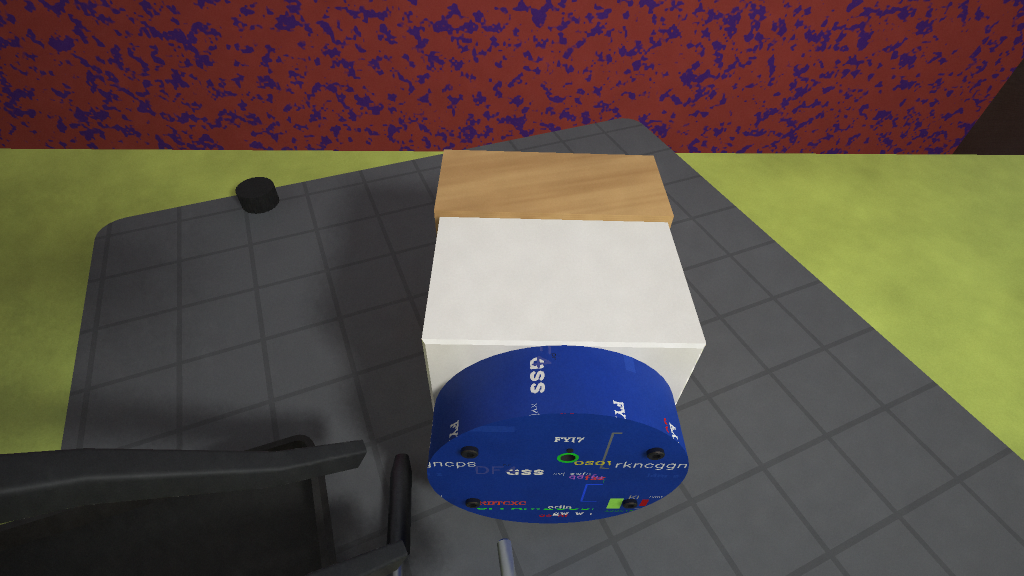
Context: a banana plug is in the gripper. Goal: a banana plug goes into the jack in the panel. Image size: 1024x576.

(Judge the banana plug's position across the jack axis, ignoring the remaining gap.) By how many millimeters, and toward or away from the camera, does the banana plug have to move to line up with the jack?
8.1 mm toward the camera.

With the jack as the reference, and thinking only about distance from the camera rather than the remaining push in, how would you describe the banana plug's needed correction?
Closer to the camera

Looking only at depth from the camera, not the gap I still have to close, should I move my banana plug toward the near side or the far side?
Toward the near side.

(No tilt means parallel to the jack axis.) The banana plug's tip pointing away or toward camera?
away

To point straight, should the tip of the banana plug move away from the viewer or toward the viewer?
toward

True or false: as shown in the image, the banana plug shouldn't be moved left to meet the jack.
True

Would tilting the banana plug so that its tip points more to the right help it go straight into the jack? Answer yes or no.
yes

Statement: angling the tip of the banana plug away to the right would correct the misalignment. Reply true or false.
true

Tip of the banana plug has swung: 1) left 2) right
1
